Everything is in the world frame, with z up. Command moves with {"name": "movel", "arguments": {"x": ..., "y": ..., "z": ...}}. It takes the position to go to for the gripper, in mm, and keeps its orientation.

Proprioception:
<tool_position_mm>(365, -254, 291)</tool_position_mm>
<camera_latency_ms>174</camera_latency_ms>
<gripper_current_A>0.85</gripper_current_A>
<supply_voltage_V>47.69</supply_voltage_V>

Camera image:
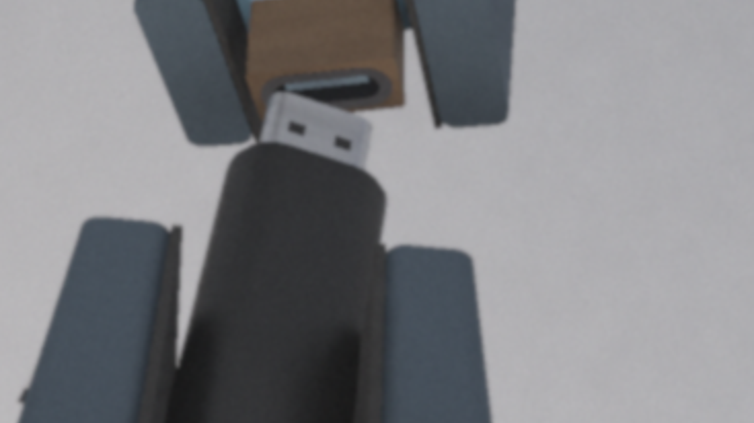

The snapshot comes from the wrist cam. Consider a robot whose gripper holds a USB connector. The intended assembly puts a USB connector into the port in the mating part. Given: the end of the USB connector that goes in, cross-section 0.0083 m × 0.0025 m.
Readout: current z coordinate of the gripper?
291 mm

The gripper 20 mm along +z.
{"name": "movel", "arguments": {"x": 365, "y": -254, "z": 311}}
